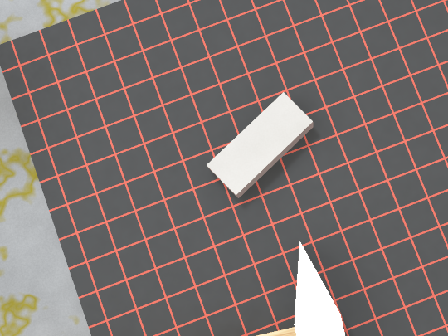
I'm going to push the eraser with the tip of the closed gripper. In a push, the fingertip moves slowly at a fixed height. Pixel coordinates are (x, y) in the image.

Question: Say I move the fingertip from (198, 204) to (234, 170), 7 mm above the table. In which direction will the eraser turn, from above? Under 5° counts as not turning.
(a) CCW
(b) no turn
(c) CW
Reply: b
